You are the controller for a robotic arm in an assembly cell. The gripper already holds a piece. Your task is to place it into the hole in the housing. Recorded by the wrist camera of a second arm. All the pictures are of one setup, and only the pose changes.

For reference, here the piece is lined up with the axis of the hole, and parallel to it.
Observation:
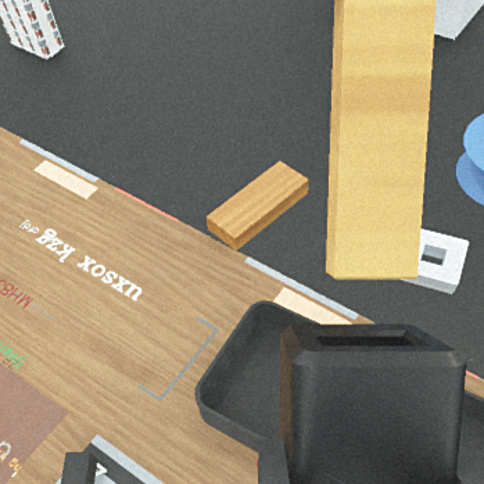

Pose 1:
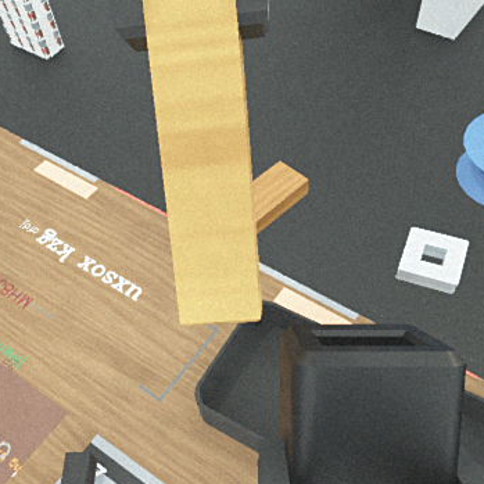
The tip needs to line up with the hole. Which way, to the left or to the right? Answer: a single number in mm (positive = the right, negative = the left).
28
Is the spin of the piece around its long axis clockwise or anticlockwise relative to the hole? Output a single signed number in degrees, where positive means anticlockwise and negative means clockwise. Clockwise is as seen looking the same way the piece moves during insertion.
-4.6
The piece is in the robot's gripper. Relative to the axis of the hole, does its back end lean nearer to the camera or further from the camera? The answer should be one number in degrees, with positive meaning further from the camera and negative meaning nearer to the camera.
-3.9
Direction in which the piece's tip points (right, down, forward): [0.09, 0.96, 0.26]
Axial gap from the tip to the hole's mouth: 4 mm

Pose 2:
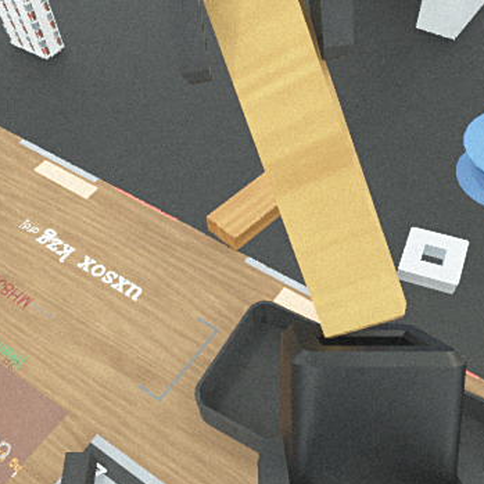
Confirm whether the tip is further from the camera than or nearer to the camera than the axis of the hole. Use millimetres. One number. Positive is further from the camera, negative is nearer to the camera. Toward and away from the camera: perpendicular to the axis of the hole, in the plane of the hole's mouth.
0
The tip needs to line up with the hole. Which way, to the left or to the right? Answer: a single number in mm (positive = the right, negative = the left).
0
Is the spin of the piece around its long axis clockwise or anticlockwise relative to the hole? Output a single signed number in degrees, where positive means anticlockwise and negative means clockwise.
-19.9
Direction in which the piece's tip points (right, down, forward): [0.36, 0.92, 0.14]
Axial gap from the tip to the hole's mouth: 3 mm
